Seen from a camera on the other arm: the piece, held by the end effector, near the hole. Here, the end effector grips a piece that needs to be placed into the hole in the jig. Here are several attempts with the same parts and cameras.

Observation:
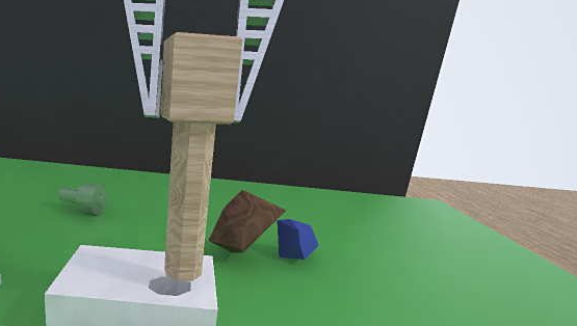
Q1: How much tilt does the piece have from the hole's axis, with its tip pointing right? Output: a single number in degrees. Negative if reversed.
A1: 0
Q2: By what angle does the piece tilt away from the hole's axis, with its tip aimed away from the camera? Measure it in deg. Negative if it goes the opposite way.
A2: 0
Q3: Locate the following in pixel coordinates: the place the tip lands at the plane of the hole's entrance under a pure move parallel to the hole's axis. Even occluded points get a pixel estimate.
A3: [181, 285]
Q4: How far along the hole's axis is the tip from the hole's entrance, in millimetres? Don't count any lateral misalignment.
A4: 7.2 mm

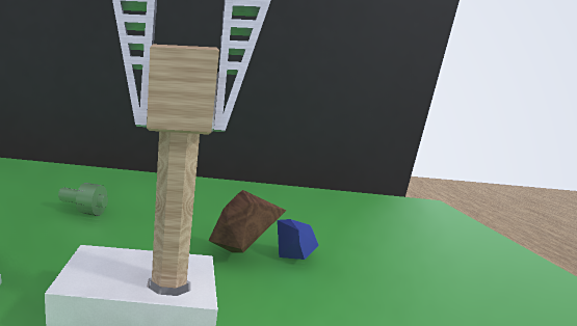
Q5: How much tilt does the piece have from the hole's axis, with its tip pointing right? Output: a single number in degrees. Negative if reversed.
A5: 0
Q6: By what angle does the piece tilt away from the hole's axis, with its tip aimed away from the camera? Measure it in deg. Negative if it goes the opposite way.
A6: 0
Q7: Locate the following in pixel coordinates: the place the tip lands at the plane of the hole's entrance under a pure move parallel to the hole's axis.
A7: [169, 284]
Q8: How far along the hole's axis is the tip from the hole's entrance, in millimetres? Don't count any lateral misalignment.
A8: 2.9 mm

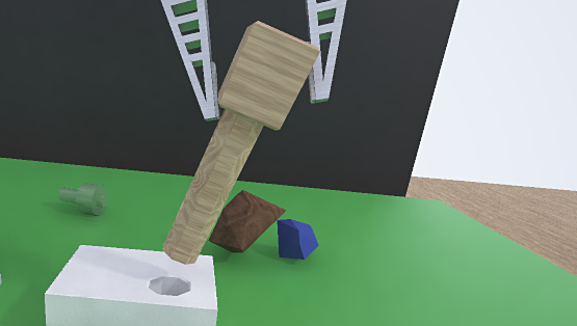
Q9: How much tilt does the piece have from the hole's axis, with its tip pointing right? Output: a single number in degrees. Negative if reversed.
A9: -19
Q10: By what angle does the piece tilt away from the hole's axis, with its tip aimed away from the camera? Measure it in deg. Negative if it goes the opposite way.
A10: 5
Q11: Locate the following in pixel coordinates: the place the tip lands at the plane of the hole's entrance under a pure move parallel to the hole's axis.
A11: [177, 280]
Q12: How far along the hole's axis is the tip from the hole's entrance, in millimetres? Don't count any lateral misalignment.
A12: 14.8 mm

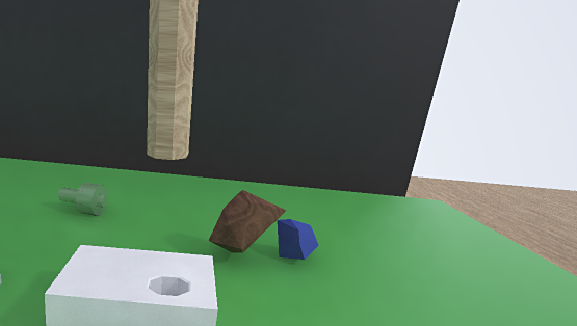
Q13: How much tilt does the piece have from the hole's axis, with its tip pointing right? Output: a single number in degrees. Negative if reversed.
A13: 1
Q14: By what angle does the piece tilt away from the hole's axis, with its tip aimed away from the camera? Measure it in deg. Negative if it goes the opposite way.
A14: 5
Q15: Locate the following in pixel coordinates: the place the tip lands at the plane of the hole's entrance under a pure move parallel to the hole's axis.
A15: [159, 284]
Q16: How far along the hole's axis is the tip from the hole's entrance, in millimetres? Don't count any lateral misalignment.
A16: 64.0 mm

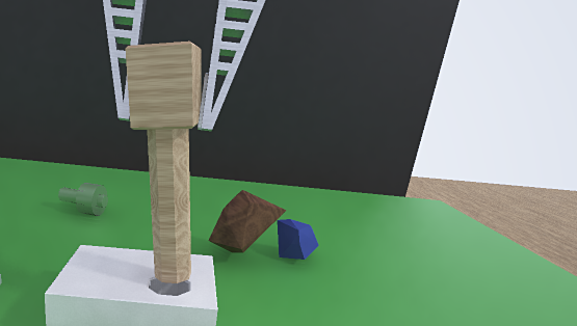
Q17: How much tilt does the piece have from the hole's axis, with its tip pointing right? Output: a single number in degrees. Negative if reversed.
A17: 6
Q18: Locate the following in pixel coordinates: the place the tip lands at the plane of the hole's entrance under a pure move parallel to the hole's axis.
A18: [172, 282]
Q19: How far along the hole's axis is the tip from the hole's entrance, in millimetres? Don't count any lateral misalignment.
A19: 4.2 mm

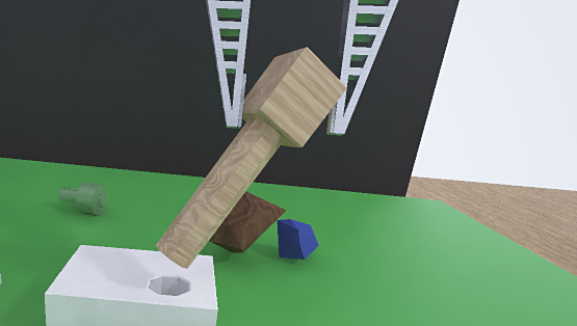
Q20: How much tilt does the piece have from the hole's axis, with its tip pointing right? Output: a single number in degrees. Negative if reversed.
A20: -32
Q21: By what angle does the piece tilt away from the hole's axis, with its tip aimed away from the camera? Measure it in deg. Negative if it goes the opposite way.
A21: -14
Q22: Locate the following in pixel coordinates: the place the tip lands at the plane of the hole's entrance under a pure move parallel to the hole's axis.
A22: [169, 289]
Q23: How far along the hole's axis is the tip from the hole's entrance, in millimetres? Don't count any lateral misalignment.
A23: 17.2 mm

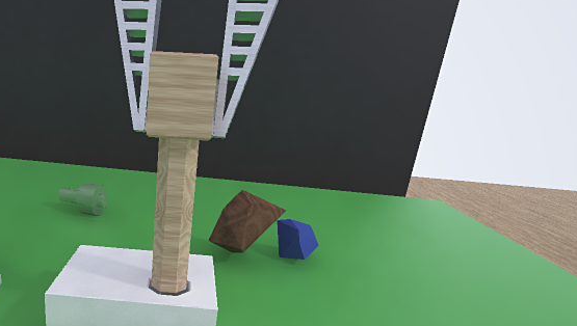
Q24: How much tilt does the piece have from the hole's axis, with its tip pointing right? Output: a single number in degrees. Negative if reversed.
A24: 0
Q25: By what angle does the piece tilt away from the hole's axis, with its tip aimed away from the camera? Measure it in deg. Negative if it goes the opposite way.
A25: 0
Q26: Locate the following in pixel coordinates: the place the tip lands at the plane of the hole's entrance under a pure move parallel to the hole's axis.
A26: [169, 284]
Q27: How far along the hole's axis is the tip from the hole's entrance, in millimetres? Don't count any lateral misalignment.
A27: 0.5 mm

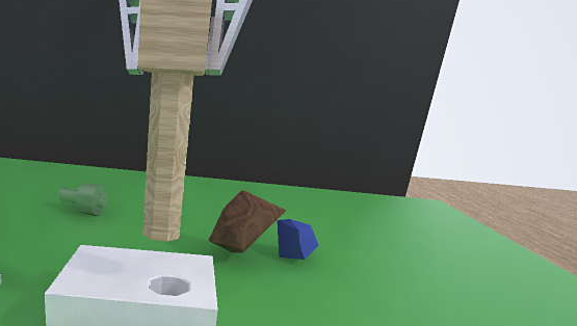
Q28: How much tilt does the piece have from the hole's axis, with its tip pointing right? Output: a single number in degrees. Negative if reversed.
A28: -1
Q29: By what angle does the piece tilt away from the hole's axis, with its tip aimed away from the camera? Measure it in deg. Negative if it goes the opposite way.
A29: 0
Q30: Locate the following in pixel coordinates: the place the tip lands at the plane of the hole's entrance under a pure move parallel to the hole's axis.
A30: [158, 281]
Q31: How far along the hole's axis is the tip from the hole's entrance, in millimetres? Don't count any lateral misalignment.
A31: 25.4 mm
